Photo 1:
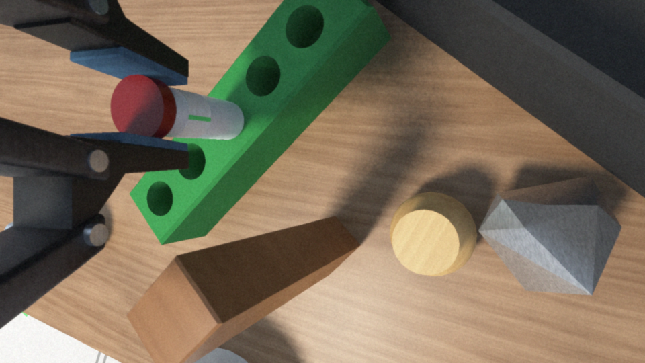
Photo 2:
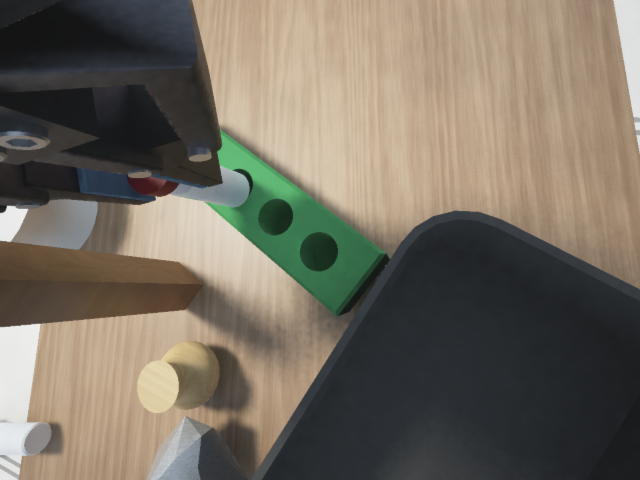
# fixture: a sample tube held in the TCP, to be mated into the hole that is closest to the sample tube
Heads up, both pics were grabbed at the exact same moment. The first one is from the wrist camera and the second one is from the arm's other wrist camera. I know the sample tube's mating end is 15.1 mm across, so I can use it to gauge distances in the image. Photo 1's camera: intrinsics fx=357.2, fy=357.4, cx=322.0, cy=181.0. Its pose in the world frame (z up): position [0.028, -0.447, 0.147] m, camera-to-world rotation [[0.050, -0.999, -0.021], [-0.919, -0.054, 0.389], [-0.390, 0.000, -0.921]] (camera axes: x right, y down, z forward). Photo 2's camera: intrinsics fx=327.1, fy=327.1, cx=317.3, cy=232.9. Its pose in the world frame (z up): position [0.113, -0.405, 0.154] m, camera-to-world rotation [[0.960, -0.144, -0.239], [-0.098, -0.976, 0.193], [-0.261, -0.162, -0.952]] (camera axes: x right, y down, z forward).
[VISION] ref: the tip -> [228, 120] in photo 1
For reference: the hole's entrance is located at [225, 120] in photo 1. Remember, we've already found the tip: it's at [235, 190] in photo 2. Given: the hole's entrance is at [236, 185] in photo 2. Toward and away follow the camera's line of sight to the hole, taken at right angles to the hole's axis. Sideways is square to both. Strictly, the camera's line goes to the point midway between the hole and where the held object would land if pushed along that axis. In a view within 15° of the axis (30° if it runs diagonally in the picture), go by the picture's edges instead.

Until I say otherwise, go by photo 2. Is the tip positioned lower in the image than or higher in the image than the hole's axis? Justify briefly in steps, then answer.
Tip at [235, 190], hole at [236, 185]
Gap along the axis ≈ 1.1 mm
Pushed straight in, it lands at [236, 191]
Its miss has a component of 4.6 px toward the bottom of the picture
Scale that way ≈ 2.29 px/mm
Offset = 4.6 / 2.29 = 2.0 mm
=> lower
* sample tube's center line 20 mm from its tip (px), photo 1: [196, 116]
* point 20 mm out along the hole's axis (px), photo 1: [188, 112]
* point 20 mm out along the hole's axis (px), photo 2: [210, 169]
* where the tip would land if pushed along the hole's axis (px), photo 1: [229, 121]
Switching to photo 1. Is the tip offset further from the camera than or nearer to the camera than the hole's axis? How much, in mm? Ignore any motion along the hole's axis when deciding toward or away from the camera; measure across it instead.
2.4 mm nearer
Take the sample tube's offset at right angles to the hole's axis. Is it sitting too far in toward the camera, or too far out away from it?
Too far in toward the camera
